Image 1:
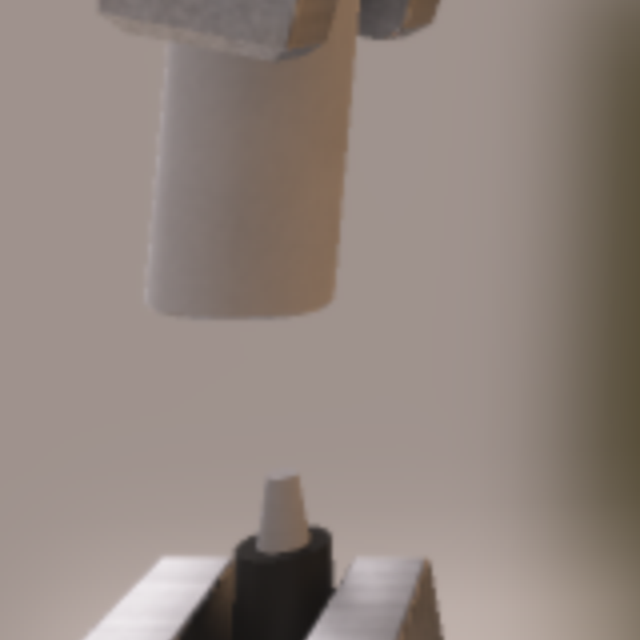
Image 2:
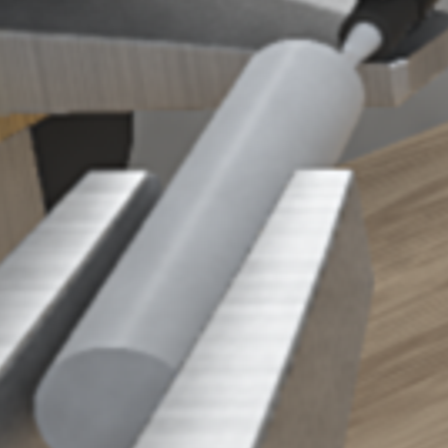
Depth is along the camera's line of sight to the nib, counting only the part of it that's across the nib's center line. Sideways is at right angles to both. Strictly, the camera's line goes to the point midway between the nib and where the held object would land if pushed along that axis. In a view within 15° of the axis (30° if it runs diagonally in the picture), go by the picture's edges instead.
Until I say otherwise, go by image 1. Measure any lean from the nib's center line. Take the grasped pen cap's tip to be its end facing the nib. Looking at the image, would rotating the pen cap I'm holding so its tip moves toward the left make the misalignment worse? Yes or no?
Yes
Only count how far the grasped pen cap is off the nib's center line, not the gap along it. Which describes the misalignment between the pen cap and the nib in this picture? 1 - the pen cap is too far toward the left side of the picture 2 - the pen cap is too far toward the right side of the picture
1
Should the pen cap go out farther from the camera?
No
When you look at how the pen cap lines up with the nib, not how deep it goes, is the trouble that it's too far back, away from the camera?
Yes
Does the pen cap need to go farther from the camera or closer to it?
Closer to the camera, by 1.6 mm.
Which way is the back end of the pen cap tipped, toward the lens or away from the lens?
Away from the lens
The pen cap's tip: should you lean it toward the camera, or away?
away
